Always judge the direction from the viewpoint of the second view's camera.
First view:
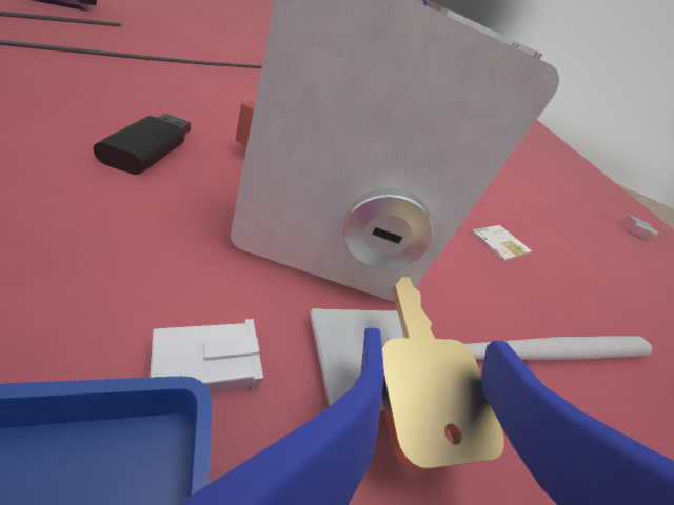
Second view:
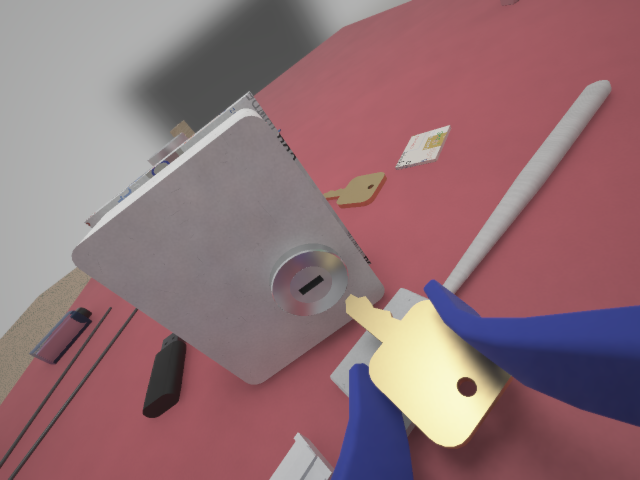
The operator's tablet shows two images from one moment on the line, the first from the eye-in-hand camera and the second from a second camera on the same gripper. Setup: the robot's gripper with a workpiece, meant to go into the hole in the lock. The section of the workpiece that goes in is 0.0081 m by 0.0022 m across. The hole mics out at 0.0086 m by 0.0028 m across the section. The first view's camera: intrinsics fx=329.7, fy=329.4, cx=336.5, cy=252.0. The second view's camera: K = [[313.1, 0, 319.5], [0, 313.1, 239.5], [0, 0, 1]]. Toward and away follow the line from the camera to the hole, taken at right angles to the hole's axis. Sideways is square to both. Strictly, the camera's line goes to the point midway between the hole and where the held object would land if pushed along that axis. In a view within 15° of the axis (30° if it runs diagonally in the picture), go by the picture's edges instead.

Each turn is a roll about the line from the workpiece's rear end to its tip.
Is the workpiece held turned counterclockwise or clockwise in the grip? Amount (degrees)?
Clockwise, 19°
